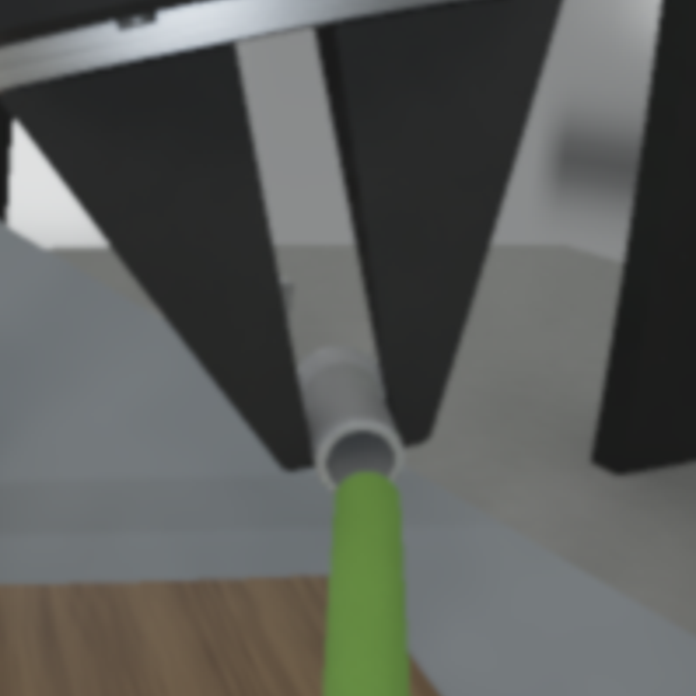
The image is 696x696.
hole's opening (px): (360, 461)
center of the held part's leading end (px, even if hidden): (367, 497)
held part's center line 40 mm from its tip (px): (366, 678)
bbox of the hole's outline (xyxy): [325, 430, 395, 492]
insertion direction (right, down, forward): [-0.15, -0.39, 0.91]
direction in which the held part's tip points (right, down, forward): [0.01, -0.38, 0.93]
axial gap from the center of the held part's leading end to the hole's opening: 6.3 mm
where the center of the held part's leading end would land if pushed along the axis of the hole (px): (360, 474)
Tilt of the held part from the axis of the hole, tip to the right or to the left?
right
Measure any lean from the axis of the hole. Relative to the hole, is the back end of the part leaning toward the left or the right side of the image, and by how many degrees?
Toward the left side, 8 degrees
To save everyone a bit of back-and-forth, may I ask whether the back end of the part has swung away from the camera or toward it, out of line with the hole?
Toward
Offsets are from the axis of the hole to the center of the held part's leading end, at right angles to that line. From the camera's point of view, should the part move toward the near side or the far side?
Toward the near side.
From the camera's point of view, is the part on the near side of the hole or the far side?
The far side.
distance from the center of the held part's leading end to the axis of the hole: 2.0 mm
